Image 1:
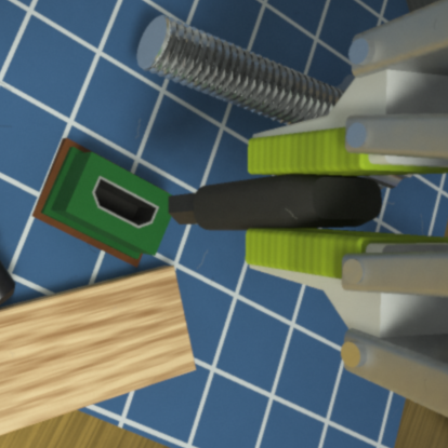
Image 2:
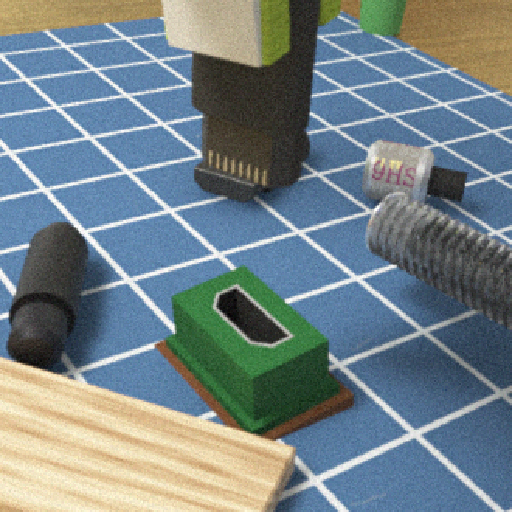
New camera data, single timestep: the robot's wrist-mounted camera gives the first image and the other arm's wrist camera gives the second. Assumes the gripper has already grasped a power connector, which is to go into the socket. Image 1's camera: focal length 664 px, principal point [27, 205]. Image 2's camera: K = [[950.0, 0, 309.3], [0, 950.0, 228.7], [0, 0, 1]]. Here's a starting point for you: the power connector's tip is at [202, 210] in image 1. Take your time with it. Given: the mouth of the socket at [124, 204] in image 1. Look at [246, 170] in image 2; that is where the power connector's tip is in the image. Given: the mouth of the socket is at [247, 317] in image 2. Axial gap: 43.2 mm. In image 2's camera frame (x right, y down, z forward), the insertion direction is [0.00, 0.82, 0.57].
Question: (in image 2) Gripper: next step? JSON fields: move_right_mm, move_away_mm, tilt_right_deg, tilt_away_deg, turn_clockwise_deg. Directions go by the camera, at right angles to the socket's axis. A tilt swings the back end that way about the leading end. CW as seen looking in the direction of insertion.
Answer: {"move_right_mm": -1.4, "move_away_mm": 2.1, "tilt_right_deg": -5, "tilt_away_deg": -2, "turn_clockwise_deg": 24}
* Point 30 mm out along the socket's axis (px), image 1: [170, 206]
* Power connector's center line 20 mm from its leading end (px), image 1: [251, 206]
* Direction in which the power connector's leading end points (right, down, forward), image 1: [-0.37, 0.06, 0.93]
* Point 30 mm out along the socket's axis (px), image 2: [242, 215]
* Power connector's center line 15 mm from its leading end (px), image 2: [250, 107]
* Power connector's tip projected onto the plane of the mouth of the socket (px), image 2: [253, 322]
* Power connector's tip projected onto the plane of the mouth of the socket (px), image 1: [130, 207]
